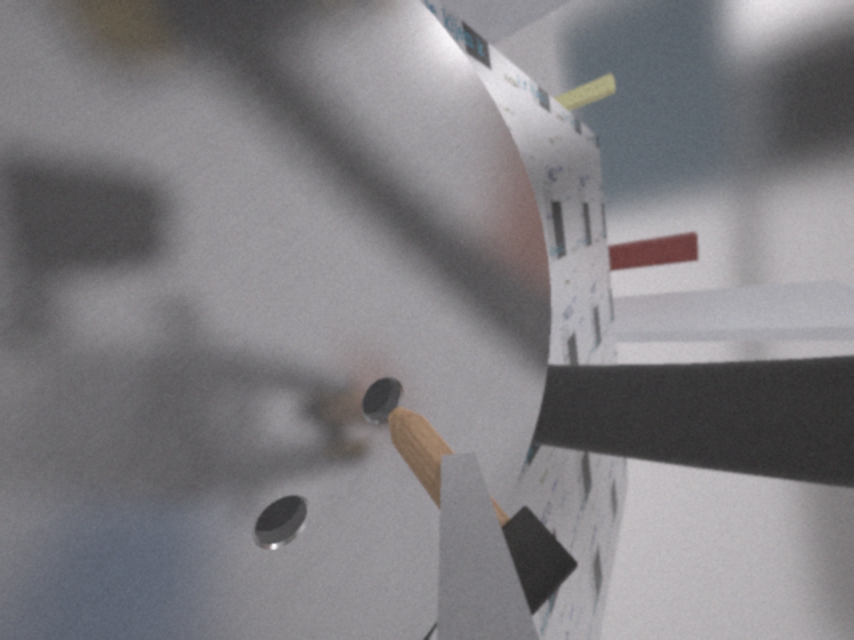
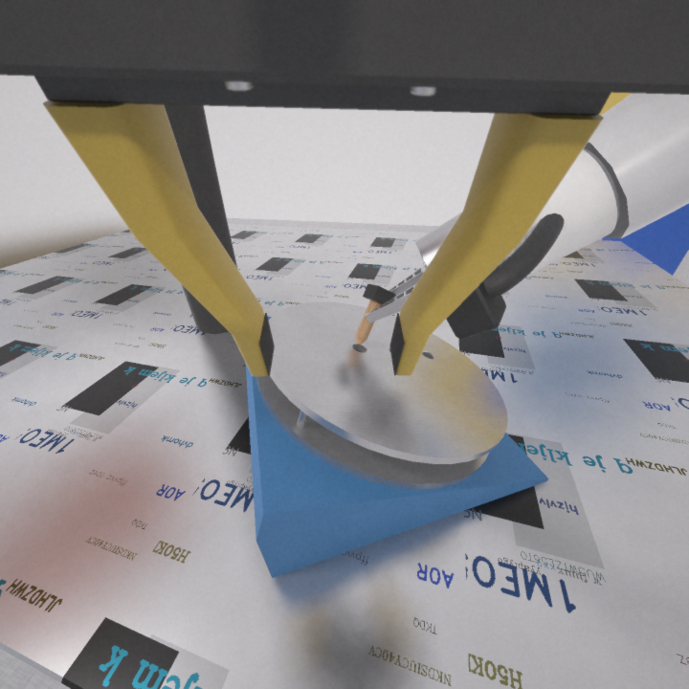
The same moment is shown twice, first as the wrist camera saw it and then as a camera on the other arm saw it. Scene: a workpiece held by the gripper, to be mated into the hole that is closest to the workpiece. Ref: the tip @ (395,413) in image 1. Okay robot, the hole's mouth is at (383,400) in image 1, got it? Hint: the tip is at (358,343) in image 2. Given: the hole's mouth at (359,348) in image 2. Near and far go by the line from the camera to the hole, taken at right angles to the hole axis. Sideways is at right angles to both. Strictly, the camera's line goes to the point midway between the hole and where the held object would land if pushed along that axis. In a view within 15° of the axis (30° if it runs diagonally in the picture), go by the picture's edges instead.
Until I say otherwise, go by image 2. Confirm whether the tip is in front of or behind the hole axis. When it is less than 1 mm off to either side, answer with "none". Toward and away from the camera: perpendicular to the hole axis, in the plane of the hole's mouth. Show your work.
Image 2: tip at (358,343), hole at (359,348)
Image 1: tip at (395,413), hole at (383,400)
Let g be the gap along the axis, d the offset away from image 2's camera, and s the offset to the right in image 2
s ≈ -2.5 mm
In image 2 it looks 3.2 mm out along the axis: 0.89 g + 0.46 d = 3.2
In image 1 it looks 1.1 mm across the axis (down is positive): 0.61 d + 0.79 s = 1.1
Solving: g = 1.0 mm, d = 5.0 mm
Final answer: Behind

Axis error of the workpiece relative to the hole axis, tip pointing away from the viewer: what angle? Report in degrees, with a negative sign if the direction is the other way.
-21

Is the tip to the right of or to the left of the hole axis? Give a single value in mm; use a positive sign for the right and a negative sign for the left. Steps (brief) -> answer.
Tip at (358,343), hole at (359,348)
Gap along the axis ≈ 1.1 mm
Pushed straight in, it lands at (358,344)
Its miss has a component of 2.9 px to the left
Scale that way ≈ 1.15 px/mm
Offset = 2.9 / 1.15 = 2.5 mm
Final answer: -2.5

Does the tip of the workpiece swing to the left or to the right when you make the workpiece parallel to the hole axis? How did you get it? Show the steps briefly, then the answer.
Tip at (358,343)
50 mm back along its center line: (381,290)
If it were straight, that would be at (377,291)
The difference has a component of 3.1 px to the right
At about 1.21 px/mm, that's 3.1 / 1.21 = 2.6 mm
Its tail end leans asin(2.6 / 50) = 3° that way, so its tip points to the left
Final answer: Right

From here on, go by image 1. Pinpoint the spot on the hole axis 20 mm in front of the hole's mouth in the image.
(431,432)

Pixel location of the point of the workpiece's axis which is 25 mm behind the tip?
(453,487)

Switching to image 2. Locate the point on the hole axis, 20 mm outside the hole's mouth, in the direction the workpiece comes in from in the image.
(367,328)

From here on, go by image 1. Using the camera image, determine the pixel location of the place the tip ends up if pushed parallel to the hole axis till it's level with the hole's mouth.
(393,412)
